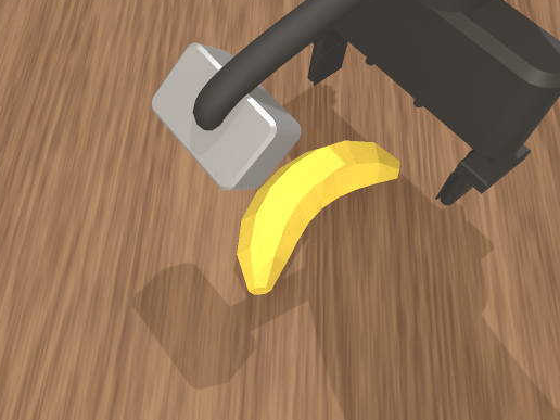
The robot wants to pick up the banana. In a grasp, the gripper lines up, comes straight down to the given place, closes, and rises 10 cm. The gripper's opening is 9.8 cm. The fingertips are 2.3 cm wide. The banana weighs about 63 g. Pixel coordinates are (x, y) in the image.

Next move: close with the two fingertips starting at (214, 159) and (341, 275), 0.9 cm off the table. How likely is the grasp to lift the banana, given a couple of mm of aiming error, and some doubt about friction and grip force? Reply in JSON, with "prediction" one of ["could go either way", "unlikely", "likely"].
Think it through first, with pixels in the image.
Way in: clear.
The fingers overlap it by 2.0 cm from their tips.
Width at the pads: 3.6 cm
Once gripped, the pads press on it about 5° from head-on.
Weight: about 63 g
Center of mass: (307, 196), 2.0 cm horizontally from the middle of where it's gripped
The pads can hold that.
Answer: {"prediction": "likely"}
